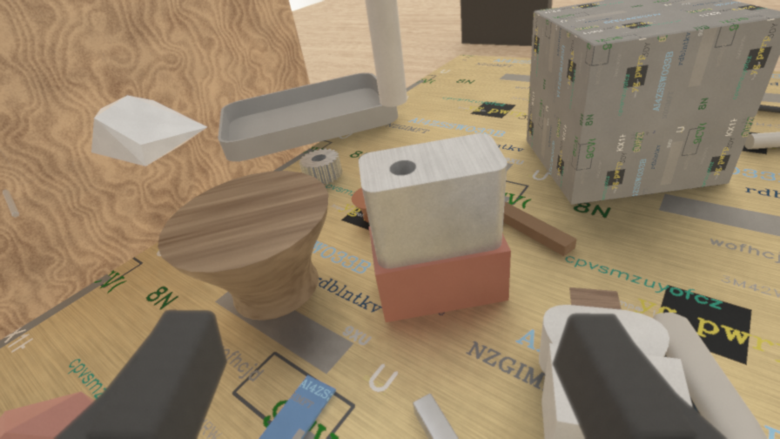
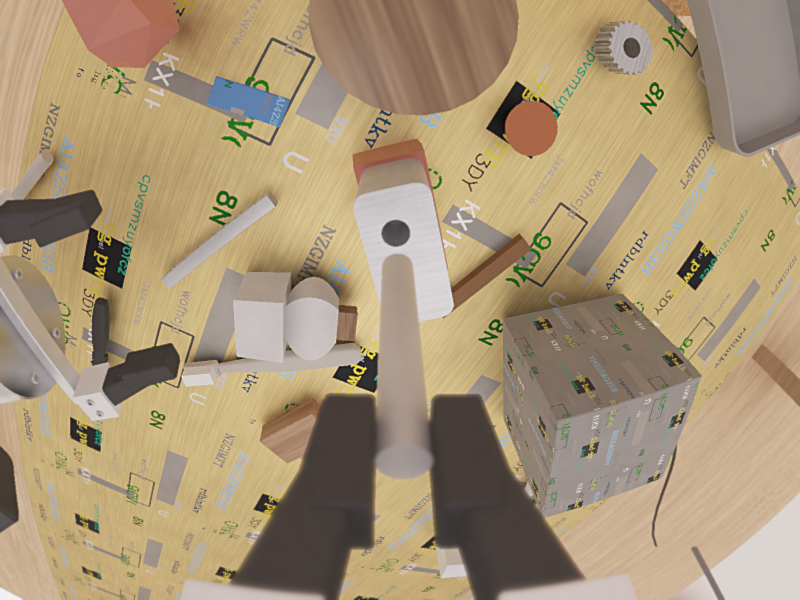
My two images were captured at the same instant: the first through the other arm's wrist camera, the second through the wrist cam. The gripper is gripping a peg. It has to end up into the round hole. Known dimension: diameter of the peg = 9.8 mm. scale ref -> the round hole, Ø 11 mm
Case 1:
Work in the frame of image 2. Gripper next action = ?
It's lined up and straight, so push it straight in.
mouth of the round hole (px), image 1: (402, 167)
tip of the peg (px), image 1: (393, 100)
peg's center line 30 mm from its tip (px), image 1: (382, 10)
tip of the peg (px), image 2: (397, 267)
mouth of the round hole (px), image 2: (395, 233)
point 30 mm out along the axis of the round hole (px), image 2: (396, 269)
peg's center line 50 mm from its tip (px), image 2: (401, 373)
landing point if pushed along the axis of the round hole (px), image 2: (396, 232)
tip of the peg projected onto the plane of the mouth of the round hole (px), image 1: (402, 167)
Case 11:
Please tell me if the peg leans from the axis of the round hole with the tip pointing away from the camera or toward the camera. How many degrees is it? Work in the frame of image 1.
0°
